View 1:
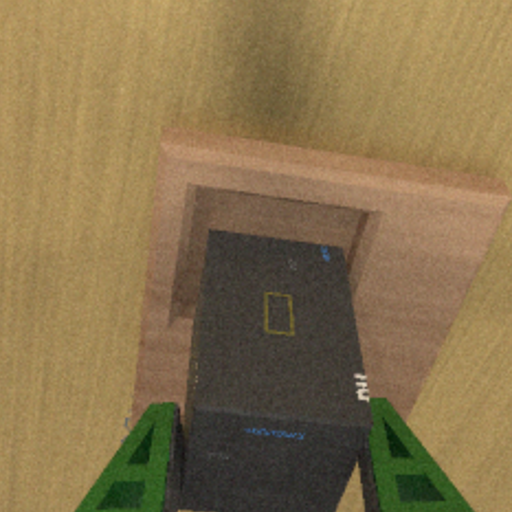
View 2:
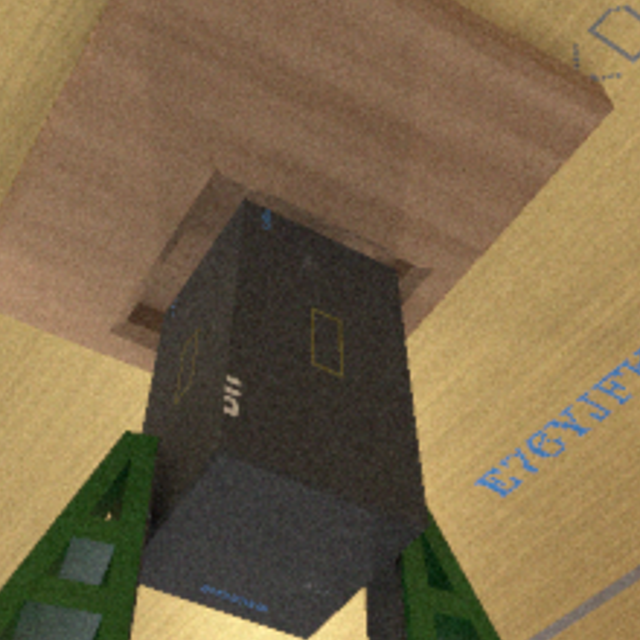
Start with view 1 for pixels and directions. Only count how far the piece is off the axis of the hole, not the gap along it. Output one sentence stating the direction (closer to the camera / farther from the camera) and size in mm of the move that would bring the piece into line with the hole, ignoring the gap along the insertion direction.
Move it 3 mm closer to the camera.
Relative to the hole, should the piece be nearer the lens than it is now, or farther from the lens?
Nearer
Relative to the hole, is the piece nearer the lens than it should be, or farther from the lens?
Farther
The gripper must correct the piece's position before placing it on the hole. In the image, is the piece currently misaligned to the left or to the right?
To the left
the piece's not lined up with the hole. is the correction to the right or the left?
to the right
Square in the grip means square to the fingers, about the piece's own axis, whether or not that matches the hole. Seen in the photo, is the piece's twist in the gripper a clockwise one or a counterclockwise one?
It's a clockwise twist.
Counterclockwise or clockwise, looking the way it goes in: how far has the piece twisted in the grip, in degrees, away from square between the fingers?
clockwise, 11.5 degrees
